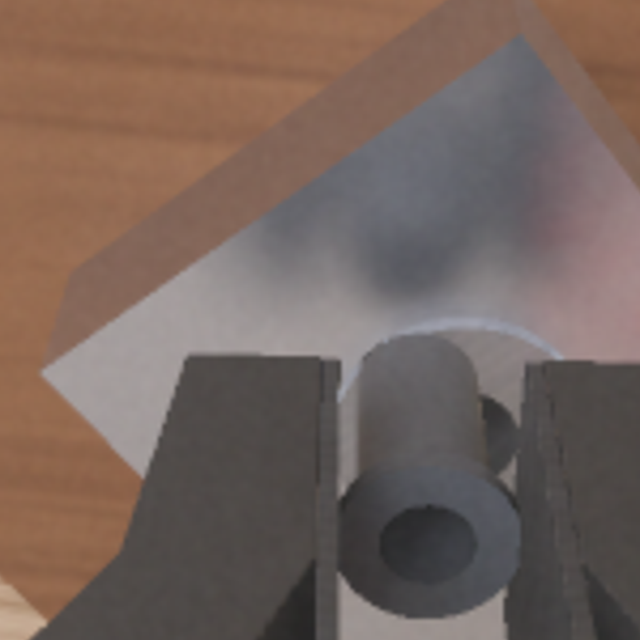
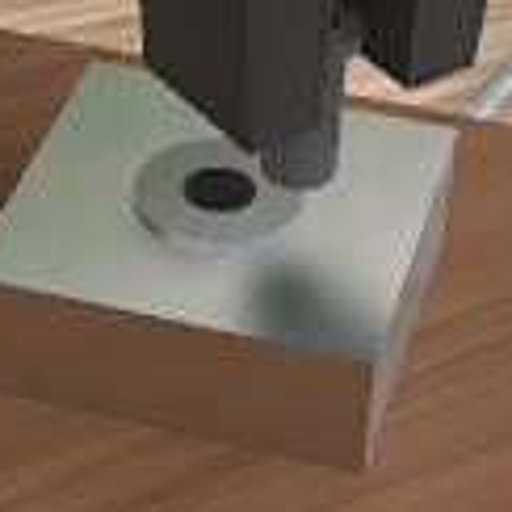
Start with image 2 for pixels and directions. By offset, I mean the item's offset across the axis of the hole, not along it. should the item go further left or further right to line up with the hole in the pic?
further left
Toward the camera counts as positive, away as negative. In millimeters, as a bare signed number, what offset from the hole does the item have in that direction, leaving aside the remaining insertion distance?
5
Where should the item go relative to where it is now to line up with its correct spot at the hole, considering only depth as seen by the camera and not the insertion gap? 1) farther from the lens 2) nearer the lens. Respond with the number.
1
